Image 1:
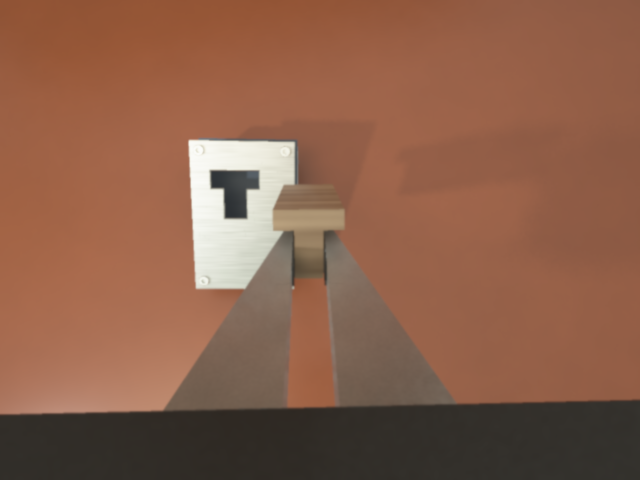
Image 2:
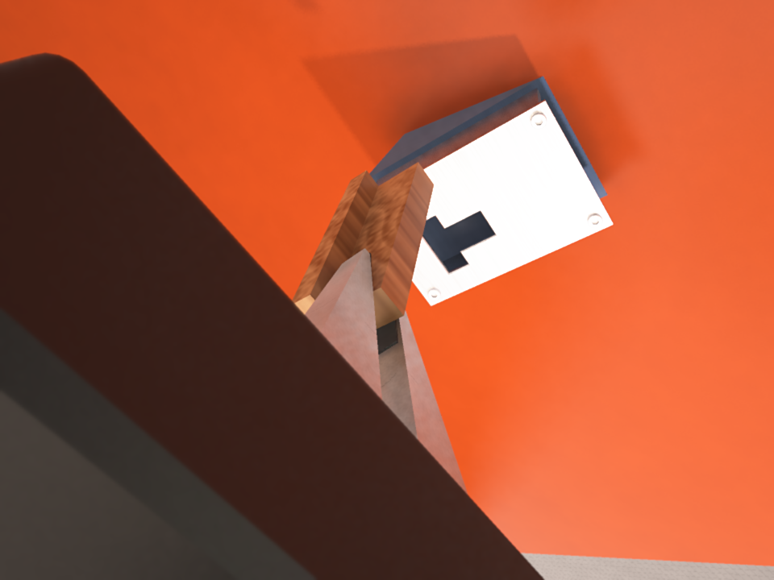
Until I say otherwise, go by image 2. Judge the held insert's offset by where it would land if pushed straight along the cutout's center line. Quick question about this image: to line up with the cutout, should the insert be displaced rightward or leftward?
It should be displaced rightward.
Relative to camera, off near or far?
Near
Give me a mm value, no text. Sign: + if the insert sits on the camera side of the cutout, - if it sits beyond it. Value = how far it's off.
33.7
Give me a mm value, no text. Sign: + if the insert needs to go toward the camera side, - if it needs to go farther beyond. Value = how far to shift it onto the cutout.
-33.7
